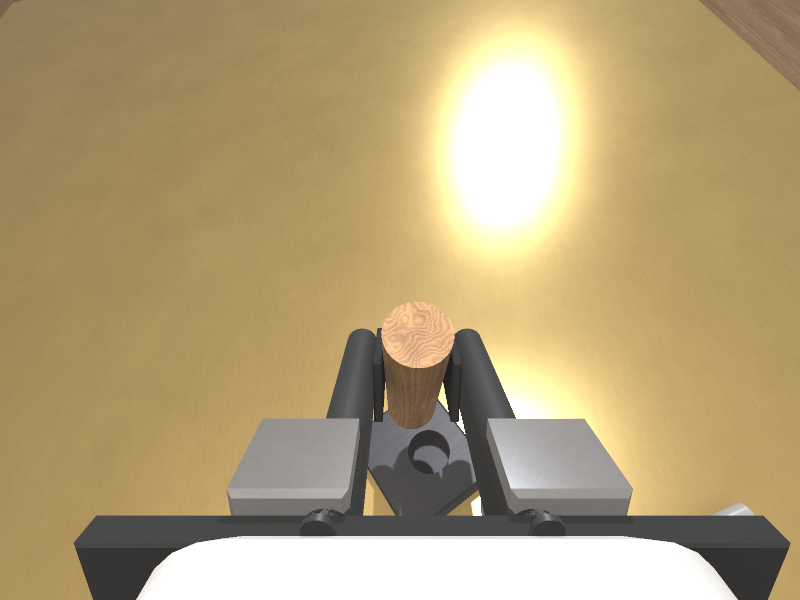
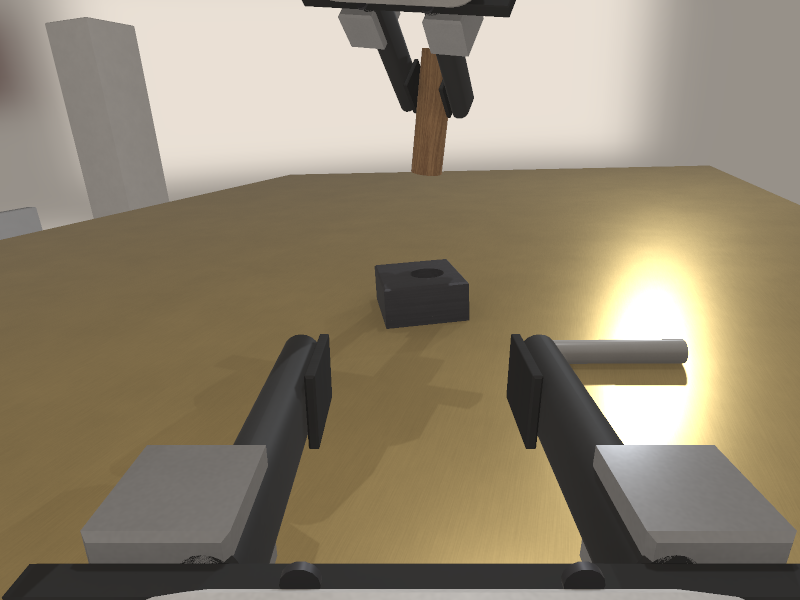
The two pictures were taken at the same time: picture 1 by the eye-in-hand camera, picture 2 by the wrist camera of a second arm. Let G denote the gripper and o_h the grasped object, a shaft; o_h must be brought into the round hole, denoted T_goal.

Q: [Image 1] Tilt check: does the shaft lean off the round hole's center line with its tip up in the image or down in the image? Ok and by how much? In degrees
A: 2 degrees up

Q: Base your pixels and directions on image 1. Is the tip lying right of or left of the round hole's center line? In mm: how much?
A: 0.1 mm left

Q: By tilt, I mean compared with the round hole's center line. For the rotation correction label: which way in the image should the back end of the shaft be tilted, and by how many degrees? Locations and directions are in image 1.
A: Left, 9°

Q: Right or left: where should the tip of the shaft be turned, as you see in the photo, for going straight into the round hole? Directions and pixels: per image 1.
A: right

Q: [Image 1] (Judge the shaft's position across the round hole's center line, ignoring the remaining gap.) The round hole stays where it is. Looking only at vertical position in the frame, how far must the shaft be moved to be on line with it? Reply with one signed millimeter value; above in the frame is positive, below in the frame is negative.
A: -5.2 mm

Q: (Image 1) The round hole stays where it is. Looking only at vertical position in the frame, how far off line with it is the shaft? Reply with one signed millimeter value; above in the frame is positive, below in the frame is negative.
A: +5.2 mm
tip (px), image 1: (411, 405)
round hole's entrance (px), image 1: (428, 451)
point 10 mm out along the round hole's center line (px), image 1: (426, 447)
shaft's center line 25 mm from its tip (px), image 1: (413, 386)
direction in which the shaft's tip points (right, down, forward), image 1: [0.00, 0.49, 0.87]
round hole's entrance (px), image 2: (426, 273)
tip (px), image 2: (426, 172)
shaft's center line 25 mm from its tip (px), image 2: (430, 131)
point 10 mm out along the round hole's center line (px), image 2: (426, 258)
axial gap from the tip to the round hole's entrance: 64.1 mm
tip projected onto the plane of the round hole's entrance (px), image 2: (429, 271)
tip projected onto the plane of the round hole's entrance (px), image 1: (428, 441)

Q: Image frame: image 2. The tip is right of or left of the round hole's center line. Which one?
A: right

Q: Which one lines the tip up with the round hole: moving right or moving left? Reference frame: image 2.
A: left
